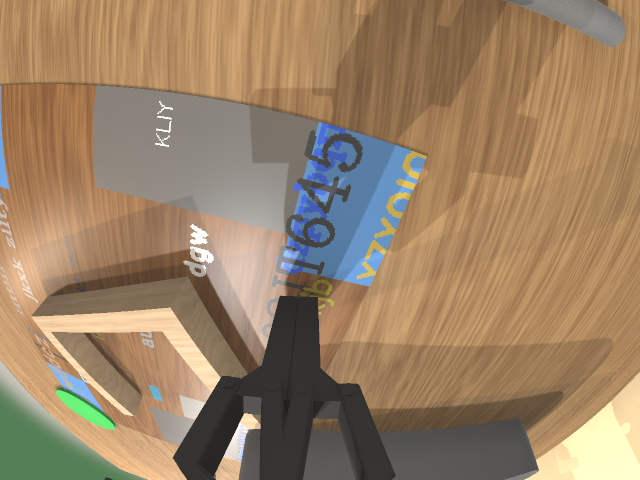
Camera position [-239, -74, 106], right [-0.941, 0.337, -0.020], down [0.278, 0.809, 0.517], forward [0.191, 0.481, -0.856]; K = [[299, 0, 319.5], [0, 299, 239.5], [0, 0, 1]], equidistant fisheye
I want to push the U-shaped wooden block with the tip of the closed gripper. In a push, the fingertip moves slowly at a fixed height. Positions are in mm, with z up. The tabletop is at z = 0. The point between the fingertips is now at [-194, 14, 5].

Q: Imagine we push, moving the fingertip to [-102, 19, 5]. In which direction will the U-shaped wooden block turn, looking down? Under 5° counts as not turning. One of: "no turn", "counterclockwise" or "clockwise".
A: no turn

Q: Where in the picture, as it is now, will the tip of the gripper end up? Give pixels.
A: [163, 341]

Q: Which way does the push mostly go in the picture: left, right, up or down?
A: left

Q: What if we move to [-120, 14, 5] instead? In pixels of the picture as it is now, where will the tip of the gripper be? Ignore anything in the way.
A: [179, 332]

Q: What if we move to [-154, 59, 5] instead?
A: [265, 371]
